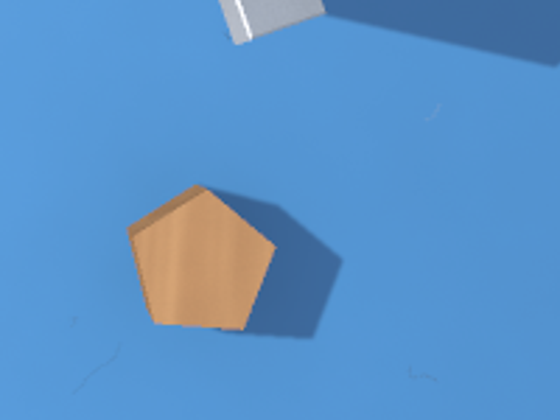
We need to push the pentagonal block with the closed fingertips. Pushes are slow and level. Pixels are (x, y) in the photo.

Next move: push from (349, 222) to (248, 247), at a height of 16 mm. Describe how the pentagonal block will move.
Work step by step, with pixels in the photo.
In the photo, it goes mostly left.
The center of mass is at (196, 259).
The push's line passes through the center of mass.
Pushing left, through the center of mass, slides it with almost no turn.
Answer: It slides along with almost no turn.
